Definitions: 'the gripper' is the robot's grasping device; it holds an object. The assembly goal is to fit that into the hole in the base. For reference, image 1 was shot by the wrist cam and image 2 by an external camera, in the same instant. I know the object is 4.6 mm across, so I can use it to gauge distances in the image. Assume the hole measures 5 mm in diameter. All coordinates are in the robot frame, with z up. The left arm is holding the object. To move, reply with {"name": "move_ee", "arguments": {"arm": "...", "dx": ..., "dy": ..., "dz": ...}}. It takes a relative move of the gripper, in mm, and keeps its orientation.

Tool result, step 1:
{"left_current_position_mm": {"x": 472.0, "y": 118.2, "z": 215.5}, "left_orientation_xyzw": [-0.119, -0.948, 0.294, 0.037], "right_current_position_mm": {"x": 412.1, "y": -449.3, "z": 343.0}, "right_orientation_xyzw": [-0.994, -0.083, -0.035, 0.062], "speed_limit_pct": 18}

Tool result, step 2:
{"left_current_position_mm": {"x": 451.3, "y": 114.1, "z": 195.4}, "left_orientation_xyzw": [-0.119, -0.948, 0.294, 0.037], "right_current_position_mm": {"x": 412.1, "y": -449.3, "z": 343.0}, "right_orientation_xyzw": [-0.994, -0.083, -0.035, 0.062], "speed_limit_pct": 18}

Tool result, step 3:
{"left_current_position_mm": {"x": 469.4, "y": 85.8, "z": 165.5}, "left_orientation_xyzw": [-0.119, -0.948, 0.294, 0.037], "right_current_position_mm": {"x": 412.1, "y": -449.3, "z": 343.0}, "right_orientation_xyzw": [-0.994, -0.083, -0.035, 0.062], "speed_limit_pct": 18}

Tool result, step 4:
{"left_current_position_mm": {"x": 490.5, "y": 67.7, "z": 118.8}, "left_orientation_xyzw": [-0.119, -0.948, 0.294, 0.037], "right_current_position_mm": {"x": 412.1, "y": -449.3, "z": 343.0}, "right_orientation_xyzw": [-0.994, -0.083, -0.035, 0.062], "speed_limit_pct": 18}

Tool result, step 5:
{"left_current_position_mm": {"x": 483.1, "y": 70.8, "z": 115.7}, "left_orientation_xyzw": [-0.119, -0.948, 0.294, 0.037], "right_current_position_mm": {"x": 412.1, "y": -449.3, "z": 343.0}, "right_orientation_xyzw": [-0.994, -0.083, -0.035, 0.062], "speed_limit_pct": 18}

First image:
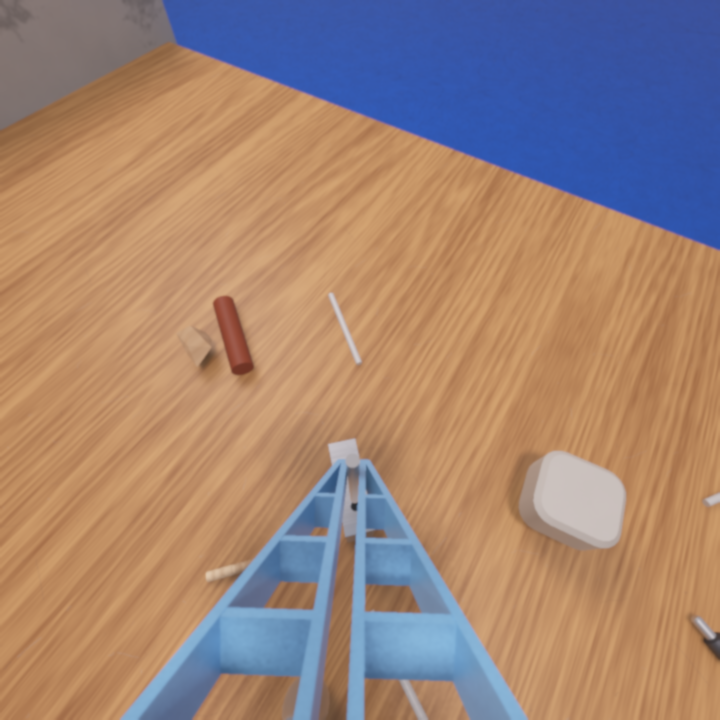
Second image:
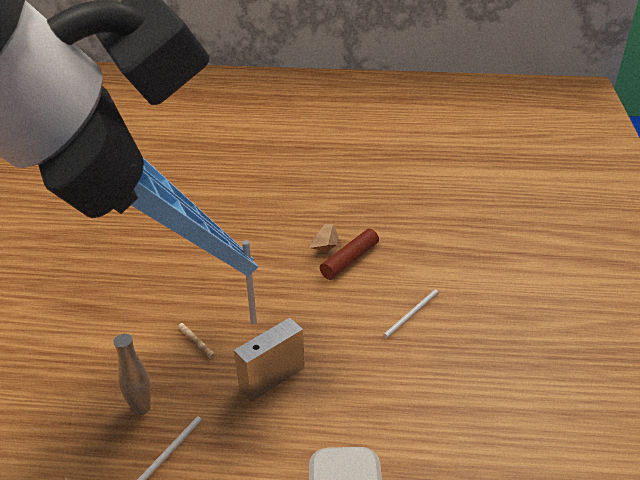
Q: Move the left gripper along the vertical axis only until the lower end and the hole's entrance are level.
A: {"name": "move_ee", "arguments": {"arm": "left", "dx": 0.0, "dy": 0.0, "dz": -24.6}}
